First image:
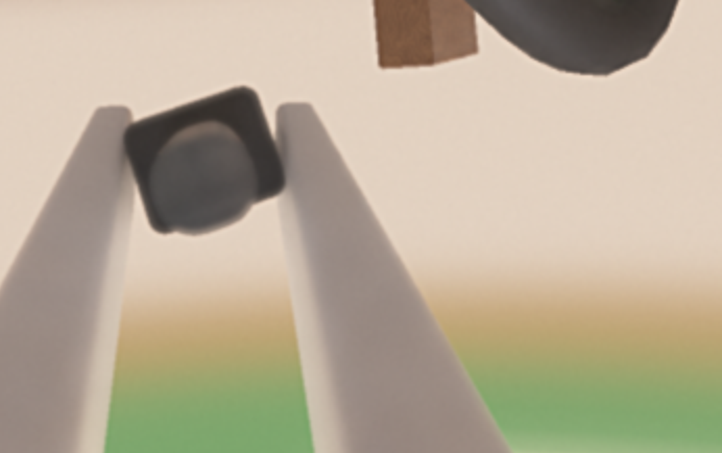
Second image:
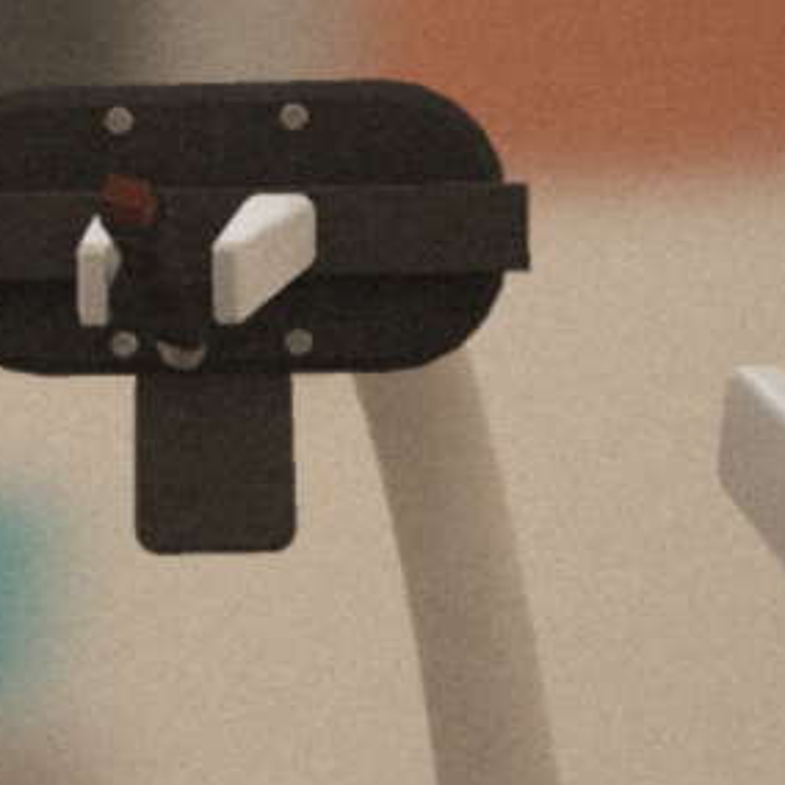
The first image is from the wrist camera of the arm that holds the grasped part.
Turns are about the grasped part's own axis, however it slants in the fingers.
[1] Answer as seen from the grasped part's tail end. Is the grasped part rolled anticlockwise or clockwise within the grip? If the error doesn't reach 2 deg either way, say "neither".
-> Anticlockwise

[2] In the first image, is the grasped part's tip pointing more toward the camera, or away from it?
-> Away

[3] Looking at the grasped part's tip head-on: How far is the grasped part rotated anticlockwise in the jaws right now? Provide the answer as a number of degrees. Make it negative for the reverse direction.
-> -18

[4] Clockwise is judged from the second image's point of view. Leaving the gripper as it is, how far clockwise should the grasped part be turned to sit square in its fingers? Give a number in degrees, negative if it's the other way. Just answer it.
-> -18

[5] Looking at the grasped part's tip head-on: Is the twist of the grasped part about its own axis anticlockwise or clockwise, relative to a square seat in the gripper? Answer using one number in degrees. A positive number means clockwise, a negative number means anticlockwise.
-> 18

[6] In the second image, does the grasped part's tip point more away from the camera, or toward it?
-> Toward
